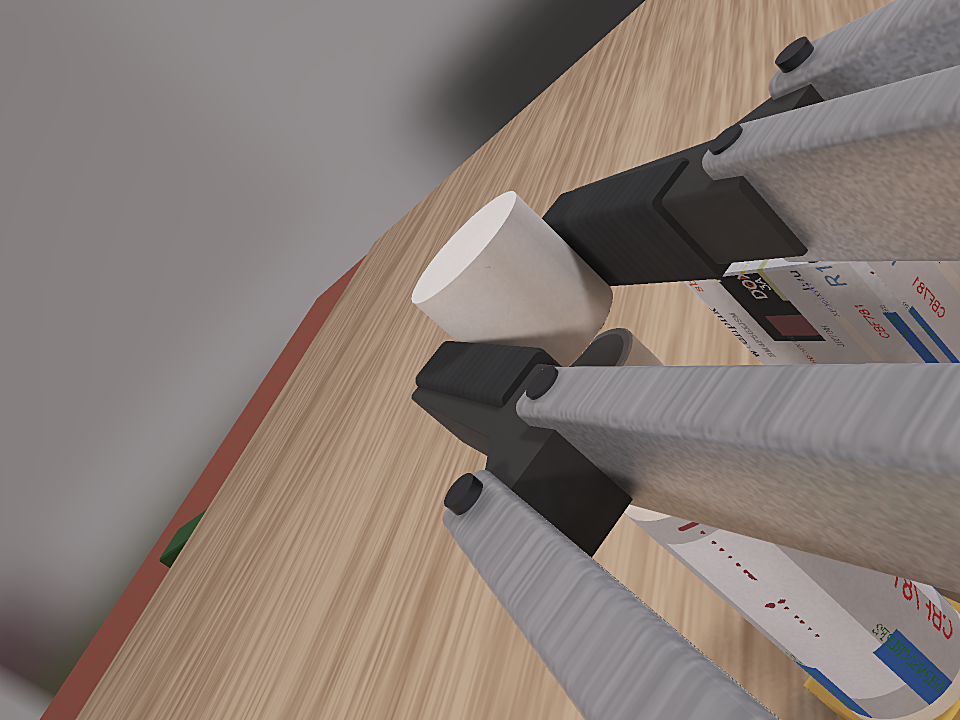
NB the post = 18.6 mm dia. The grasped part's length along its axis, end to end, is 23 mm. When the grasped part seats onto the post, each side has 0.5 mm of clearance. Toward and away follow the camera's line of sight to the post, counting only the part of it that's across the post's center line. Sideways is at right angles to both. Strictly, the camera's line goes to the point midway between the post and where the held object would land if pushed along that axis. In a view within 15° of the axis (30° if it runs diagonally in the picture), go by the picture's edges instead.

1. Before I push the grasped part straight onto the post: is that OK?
Yes. It's lined up and straight, so push it straight on.
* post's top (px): [589, 367]
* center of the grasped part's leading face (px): [559, 338]
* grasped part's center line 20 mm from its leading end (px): [476, 259]
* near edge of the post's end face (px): [606, 383]
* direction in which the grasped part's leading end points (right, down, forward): [0.71, 0.63, 0.31]
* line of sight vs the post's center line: 66°
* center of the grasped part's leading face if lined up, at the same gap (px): [558, 338]
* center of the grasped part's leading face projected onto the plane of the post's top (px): [590, 367]
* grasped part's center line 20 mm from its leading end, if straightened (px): [476, 260]
